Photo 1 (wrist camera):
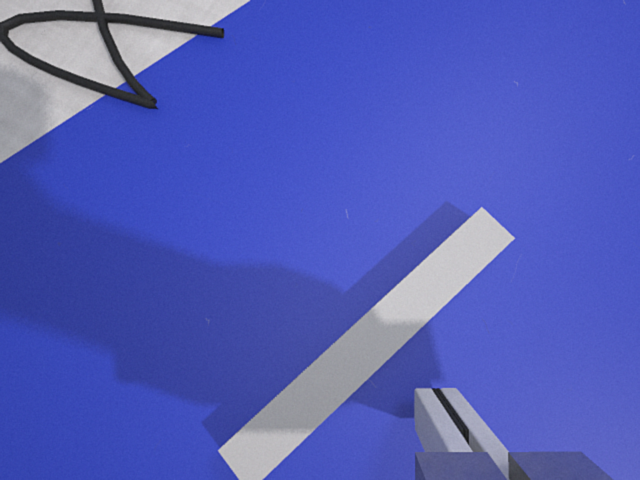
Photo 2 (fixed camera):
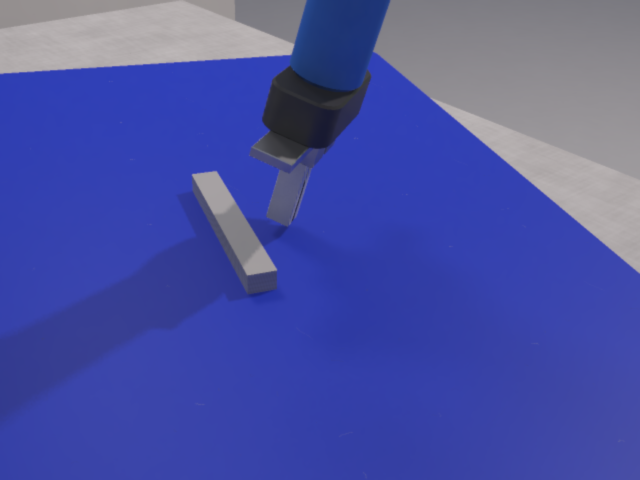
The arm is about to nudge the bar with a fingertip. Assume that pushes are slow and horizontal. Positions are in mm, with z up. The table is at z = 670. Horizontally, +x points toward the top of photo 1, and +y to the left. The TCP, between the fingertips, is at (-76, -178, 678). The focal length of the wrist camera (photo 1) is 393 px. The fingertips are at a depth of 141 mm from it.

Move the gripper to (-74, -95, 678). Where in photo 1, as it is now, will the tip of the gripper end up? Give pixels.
(208, 402)

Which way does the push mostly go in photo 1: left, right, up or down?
left

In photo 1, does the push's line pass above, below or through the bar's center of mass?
Below it

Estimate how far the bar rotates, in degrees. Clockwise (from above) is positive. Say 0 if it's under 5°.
24
